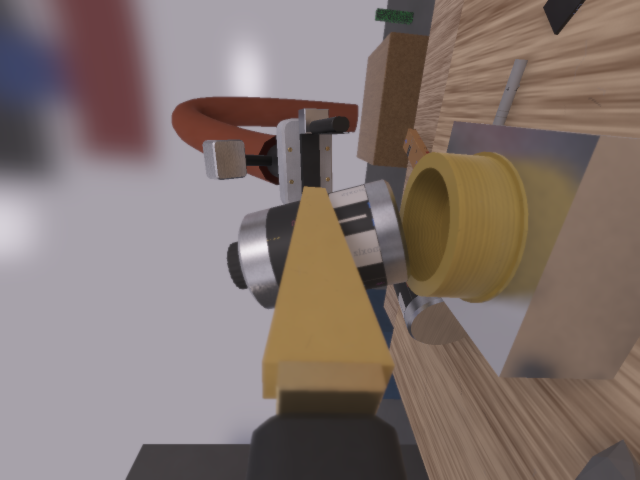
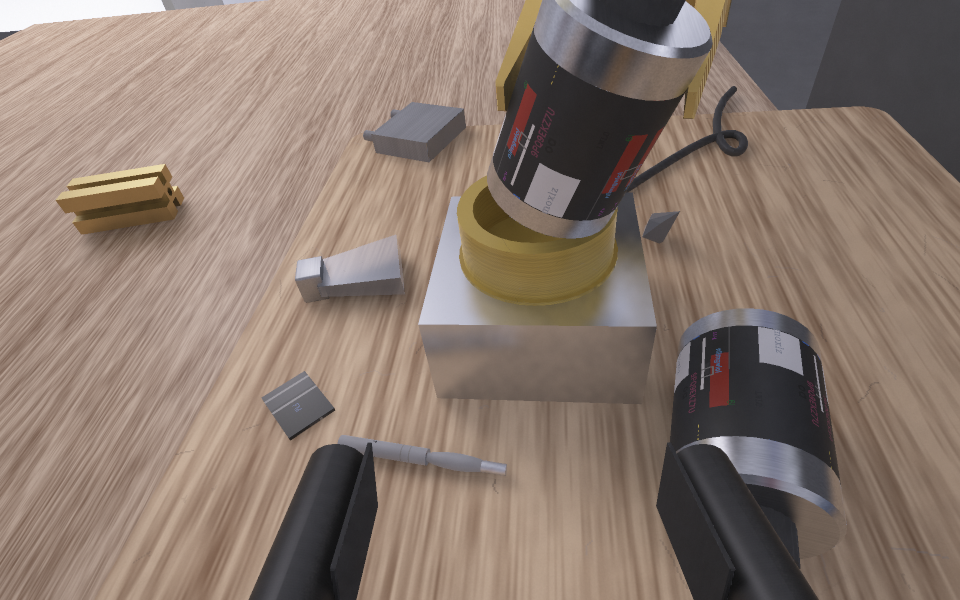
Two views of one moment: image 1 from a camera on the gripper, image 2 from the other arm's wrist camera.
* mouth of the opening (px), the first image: (421, 225)
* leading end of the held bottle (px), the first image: (397, 229)
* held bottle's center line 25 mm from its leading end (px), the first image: (350, 240)
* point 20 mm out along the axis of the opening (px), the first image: (381, 222)
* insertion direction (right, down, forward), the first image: [1.00, 0.06, 0.08]
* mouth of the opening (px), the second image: (535, 203)
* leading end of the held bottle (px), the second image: (548, 194)
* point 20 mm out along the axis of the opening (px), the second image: (534, 162)
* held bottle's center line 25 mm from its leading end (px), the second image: (571, 143)
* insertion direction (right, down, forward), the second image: [0.10, 0.72, 0.69]
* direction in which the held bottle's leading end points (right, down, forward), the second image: [-0.24, 0.60, 0.76]
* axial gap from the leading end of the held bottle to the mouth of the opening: 9.0 mm
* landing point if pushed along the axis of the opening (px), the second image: (548, 212)
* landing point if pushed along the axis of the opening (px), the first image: (414, 230)
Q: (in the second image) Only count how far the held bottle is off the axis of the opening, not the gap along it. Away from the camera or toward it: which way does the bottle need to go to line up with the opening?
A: away
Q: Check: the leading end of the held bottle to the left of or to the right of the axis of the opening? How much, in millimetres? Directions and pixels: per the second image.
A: 5.4 mm right
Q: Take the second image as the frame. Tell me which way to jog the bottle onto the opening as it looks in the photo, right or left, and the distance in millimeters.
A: Left, 5.4 millimeters
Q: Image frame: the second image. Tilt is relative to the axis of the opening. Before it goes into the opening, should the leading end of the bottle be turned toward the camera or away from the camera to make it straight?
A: toward
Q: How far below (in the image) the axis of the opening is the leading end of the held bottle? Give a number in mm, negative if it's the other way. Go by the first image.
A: 3.0
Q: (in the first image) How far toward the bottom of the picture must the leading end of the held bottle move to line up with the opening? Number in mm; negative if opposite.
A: -3.0
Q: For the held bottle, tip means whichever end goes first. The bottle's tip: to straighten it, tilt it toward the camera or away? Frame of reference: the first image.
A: Away, by 13°.
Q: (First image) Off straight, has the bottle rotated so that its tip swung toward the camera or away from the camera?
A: Toward the camera
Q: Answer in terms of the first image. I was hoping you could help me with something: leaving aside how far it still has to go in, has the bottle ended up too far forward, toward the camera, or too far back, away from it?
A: back
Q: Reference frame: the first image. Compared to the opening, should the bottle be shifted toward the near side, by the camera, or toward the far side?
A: Toward the near side, 8.3 mm.
